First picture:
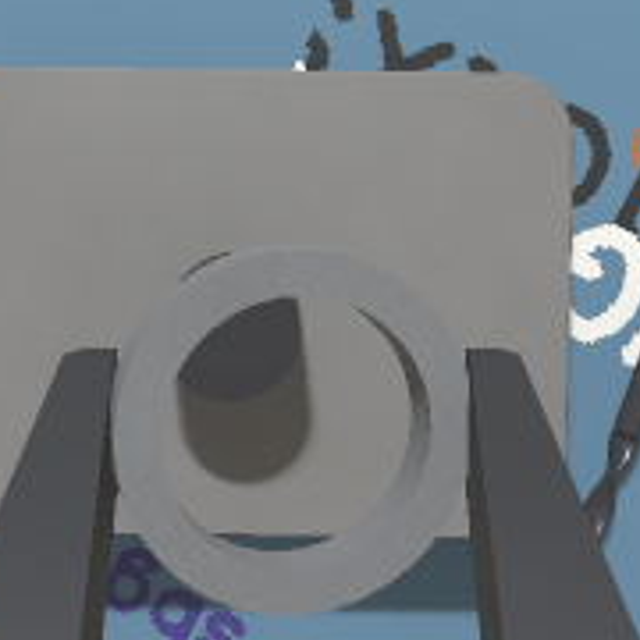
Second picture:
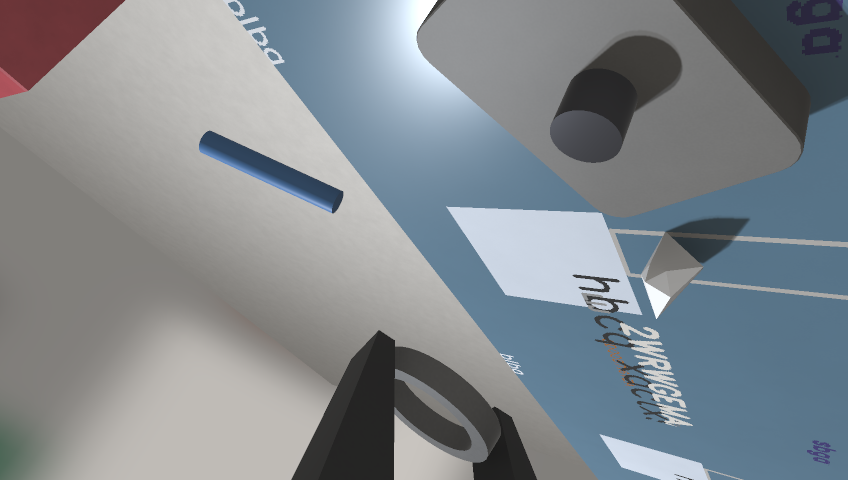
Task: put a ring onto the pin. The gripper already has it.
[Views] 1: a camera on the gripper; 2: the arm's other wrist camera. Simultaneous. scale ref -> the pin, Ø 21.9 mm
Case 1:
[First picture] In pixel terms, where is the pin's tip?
(229, 330)
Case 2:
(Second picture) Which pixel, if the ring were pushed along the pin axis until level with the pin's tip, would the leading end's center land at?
(560, 122)
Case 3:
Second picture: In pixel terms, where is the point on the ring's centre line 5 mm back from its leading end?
(428, 411)
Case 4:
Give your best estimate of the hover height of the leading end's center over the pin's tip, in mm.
89.4 mm
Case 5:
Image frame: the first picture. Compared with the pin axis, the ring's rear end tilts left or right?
Right
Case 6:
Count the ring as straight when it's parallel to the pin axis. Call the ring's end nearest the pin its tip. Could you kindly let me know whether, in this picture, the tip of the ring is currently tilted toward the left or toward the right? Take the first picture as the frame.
The tip is tilted toward the left.
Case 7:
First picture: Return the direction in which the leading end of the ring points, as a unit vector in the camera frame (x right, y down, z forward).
[-0.22, -0.07, 0.97]
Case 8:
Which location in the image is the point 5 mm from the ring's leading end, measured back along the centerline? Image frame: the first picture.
(296, 431)
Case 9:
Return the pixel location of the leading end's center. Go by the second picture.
(440, 394)
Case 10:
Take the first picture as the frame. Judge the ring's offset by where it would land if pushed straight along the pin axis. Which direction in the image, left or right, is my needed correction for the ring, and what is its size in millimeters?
Left, 8.8 mm
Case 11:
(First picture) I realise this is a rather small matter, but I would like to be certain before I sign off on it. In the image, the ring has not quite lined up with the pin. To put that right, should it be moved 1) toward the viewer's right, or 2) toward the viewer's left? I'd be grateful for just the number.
2
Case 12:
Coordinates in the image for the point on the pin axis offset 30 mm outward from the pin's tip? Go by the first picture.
(220, 356)
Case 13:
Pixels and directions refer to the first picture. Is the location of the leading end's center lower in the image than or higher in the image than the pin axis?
Higher
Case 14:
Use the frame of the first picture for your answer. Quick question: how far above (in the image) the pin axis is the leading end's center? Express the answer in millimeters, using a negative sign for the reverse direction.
+2.0
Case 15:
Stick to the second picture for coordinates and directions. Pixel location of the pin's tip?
(585, 137)
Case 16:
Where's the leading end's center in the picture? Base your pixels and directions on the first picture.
(284, 420)
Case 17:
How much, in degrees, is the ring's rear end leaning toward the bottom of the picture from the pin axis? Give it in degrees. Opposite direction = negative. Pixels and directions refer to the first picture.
+1.2
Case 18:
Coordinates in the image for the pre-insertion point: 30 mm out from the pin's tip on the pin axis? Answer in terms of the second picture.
(553, 214)
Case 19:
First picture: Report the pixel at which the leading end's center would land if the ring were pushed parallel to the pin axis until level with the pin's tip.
(287, 317)
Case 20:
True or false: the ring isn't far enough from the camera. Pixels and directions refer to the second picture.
True
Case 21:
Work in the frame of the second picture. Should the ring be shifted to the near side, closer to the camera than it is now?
No
